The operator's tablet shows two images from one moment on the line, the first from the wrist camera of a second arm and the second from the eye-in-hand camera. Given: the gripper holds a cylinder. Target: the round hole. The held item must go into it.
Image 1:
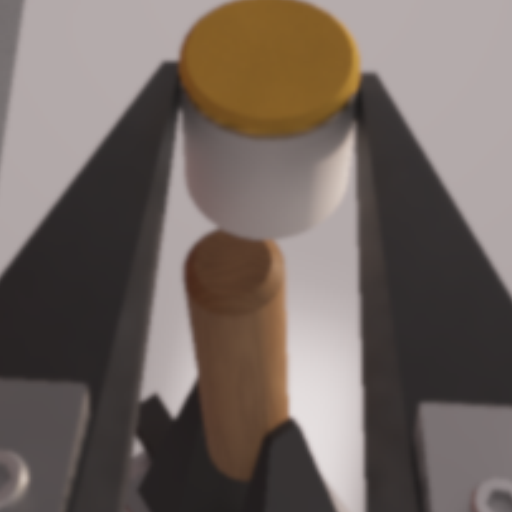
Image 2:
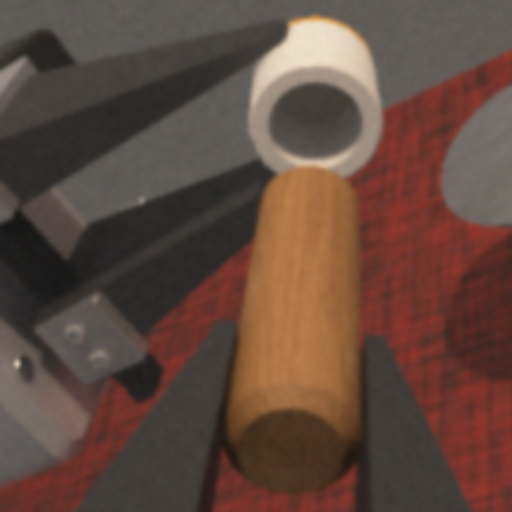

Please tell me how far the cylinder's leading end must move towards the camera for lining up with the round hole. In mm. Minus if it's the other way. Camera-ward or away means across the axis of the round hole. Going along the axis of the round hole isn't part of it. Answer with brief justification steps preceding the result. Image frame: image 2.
Image 2: tip at [310, 204], round hole at [315, 126]
Image 1: tip at [233, 261], round hole at [265, 170]
Let g be the gap along the axis, d the offset away from image 2's camera, and s the offset to the right in image 2
s ≈ -1.1 mm
In image 2 it looks 12.6 mm out along the axis: 0.42 g + 0.91 d + 0.01 s = 12.6
In image 1 it looks 13.6 mm out along the axis: 0.59 g + 0.42 d - 0.69 s = 13.6
Solving: g = 17.7 mm, d = 5.7 mm
Answer: 5.7
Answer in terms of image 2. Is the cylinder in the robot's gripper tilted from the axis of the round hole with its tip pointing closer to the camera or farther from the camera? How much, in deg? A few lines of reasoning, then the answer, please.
If it were straight, the cylinder would be seen about 29° from end-on
It's seen about 27° from end-on
Its rear end leans 29 - 27 = 2° closer to the camera, so its tip points farther from the camera
Answer: 2 deg farther
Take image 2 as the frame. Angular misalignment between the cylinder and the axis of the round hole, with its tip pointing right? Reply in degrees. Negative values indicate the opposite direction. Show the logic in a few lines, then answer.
Tip at [310, 204]
50 mm back along its center line: [295, 392]
If it were straight, that would be at [312, 403]
The difference has a component of 16.8 px left
At about 8.31 px/mm, that's 16.8 / 8.31 = 2.0 mm
Its rear end leans asin(2.0 / 50) = 2° that way, so its tip points right
Answer: 2
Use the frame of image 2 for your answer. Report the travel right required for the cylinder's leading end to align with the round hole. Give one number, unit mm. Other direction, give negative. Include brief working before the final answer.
Tip at [310, 204], round hole at [315, 126]
Gap along the axis ≈ 17.5 mm
Pushed straight in, it lands at [309, 156]
Its miss has a component of 6.5 px left
Scale that way ≈ 5.7 px/mm
Offset = 6.5 / 5.7 = 1.1 mm
Answer: 1.1
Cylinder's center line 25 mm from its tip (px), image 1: [240, 345]
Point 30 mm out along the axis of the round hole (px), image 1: [262, 282]
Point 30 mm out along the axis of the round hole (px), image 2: [317, 209]
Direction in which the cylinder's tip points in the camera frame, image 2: [0.03, -0.43, 0.90]
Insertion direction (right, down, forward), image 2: [-0.02, -0.46, 0.89]
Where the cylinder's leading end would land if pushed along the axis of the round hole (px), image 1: [233, 193]
